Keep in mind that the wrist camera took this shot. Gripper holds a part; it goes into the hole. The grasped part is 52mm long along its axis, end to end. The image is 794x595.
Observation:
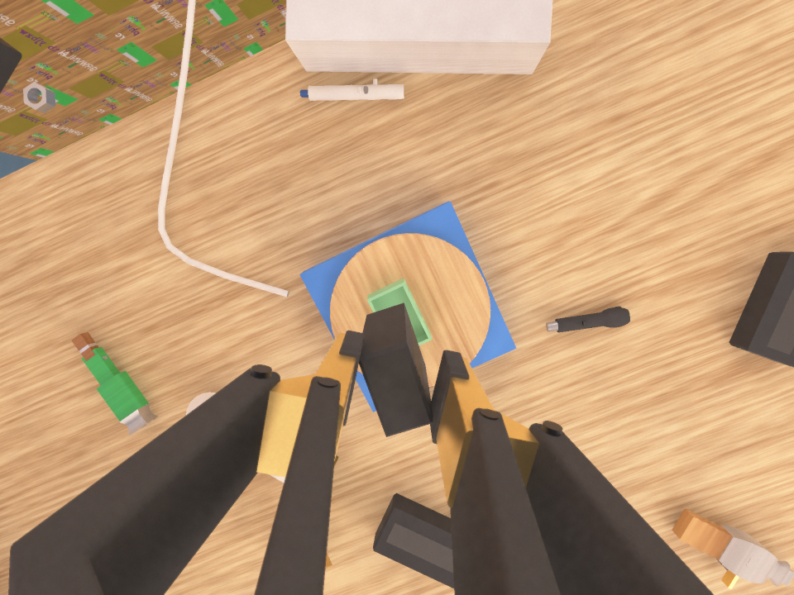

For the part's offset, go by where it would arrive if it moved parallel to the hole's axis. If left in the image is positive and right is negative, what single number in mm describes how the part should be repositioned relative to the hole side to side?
-1.6 mm
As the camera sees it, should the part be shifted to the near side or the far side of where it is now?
the far side
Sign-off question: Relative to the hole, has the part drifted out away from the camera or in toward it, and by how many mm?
In toward the camera, 1.7 mm
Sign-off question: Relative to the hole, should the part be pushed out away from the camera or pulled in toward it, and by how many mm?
Out away from the camera, 1.7 mm
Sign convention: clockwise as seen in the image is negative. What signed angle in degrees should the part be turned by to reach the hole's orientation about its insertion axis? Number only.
7
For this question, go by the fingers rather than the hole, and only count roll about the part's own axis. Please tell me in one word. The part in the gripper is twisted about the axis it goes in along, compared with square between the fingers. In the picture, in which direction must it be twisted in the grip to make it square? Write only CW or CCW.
CW
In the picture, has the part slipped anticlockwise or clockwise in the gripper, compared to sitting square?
anticlockwise
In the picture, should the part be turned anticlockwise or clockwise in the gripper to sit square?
clockwise
